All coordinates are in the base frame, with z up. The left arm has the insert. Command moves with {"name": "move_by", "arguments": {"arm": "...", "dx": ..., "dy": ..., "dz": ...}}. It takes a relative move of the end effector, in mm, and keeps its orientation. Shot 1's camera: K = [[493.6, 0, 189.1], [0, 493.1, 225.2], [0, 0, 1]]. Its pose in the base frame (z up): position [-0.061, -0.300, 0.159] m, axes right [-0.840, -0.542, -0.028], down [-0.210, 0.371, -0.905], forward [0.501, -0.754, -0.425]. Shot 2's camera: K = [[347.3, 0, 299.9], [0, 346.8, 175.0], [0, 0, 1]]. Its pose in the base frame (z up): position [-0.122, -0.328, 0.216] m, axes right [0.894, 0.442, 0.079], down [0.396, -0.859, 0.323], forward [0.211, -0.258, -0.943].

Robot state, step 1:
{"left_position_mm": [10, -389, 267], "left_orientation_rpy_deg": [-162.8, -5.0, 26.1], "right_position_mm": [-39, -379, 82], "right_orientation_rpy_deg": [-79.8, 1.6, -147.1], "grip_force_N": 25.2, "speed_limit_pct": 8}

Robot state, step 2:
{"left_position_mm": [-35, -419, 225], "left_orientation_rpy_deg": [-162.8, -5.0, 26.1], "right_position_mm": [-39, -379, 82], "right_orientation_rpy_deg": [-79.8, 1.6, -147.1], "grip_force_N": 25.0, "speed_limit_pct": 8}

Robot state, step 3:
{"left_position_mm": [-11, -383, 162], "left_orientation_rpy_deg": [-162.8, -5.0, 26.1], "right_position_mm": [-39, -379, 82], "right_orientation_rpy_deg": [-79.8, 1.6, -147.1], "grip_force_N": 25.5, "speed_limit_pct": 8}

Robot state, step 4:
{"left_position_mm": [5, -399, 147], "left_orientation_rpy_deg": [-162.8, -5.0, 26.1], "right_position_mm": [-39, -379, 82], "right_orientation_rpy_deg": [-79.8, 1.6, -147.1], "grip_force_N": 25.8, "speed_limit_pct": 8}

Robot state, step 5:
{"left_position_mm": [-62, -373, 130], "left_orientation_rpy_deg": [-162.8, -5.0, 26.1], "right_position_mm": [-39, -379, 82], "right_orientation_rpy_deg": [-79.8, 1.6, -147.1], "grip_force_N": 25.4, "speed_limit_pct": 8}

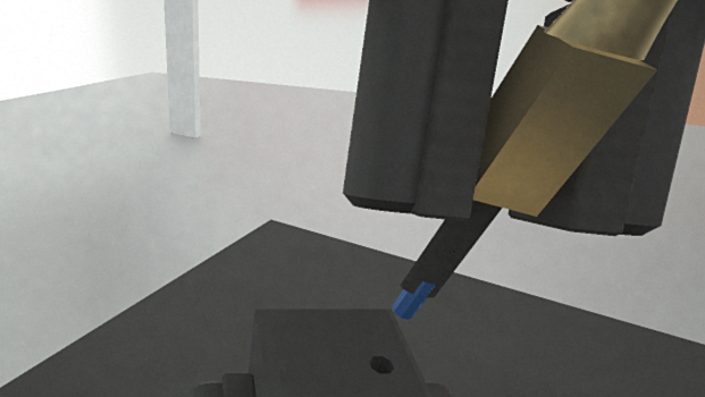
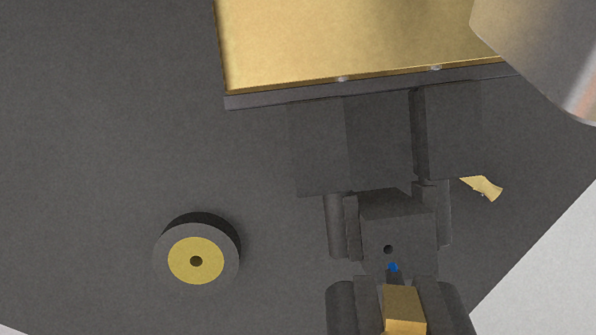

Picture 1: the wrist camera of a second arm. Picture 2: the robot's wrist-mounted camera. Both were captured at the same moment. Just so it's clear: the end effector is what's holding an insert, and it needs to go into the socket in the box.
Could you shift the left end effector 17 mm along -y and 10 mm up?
{"name": "move_by", "arguments": {"arm": "left", "dx": 0, "dy": -17, "dz": 10}}

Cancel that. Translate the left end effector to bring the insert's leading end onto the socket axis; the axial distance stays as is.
{"name": "move_by", "arguments": {"arm": "left", "dx": 0, "dy": 3, "dz": 0}}
